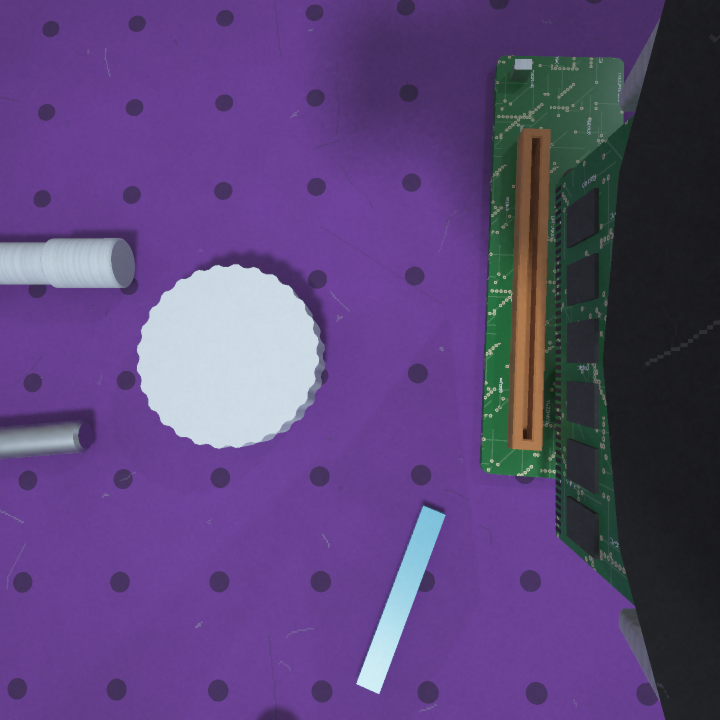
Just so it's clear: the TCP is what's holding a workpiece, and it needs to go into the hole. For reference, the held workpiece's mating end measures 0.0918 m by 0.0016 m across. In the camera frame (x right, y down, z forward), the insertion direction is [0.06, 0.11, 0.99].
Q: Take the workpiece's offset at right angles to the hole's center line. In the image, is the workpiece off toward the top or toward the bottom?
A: Bottom

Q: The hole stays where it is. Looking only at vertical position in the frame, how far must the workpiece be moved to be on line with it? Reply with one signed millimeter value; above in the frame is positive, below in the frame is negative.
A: +24.9 mm

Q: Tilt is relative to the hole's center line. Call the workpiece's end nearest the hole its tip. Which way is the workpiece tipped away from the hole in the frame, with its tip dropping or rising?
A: rising

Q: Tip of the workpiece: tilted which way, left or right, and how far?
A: 3° to the left

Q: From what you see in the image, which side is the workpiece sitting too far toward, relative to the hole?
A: The right

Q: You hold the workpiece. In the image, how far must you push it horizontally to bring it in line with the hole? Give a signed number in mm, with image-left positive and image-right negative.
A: +1.2 mm

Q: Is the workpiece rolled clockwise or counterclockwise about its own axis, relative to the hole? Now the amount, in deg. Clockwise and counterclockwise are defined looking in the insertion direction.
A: Counterclockwise, 4 degrees

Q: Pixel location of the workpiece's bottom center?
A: [558, 360]

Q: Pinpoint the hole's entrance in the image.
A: [532, 283]

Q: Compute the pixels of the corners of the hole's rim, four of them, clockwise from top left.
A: [532, 141], [540, 141], [532, 434], [523, 434]

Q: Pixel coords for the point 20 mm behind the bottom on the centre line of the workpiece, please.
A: [592, 360]

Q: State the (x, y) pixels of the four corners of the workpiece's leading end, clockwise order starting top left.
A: [555, 193], [561, 193], [561, 526], [555, 526]

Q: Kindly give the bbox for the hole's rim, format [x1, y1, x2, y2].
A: [523, 141, 540, 434]

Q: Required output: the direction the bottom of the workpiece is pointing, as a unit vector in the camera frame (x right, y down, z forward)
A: [0.00, 0.00, 1.00]

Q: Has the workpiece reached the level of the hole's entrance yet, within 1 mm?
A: No

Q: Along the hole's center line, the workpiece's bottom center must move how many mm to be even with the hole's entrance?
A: 16.5 mm

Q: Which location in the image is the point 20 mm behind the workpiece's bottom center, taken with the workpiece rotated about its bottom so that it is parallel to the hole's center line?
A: [587, 350]

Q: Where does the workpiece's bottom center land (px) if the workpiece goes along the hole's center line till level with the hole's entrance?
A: [539, 366]

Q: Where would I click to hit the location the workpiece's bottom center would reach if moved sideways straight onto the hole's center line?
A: [549, 267]
